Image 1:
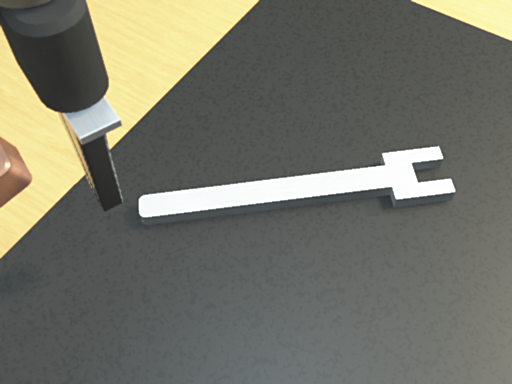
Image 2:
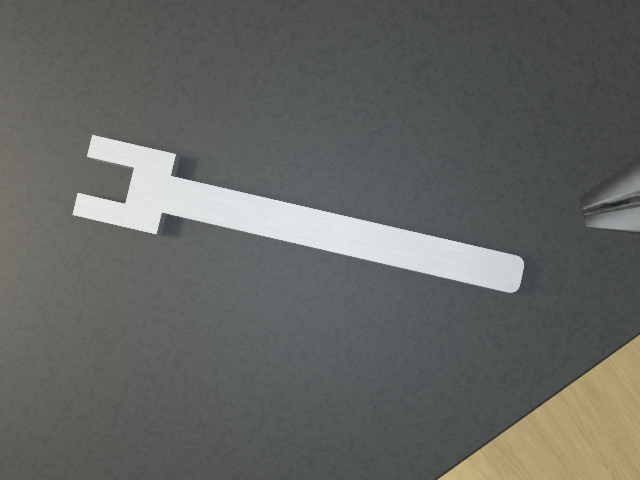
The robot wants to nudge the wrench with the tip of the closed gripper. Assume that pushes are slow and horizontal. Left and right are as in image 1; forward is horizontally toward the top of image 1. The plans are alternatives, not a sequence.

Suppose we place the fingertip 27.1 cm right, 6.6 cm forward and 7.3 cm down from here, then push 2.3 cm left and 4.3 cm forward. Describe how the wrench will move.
It slides, and turns counterclockwise by about 15° (seen from above).

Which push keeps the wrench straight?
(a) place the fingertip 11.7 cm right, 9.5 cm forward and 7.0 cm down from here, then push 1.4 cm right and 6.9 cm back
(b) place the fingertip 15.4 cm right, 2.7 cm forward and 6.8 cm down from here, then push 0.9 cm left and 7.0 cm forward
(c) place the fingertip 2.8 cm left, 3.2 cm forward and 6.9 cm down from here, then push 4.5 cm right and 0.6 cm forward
(c)

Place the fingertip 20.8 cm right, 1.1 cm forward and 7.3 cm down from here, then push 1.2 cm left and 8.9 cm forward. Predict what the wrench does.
It slides, and turns counterclockwise by about 25° (seen from above).

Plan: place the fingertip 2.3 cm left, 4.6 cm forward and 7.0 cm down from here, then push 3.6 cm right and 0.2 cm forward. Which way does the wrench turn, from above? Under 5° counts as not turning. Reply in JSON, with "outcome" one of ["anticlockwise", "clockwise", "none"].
{"outcome": "none"}

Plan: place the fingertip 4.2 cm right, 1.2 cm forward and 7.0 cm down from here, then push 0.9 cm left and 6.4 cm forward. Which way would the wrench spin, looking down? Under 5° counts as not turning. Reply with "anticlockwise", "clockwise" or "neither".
clockwise

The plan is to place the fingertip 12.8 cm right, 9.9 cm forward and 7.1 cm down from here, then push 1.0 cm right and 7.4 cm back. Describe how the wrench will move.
It slides, and turns counterclockwise by about 25° (seen from above).

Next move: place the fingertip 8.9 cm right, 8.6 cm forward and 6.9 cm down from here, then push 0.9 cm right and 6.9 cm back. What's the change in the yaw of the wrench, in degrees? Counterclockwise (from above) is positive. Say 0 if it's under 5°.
22
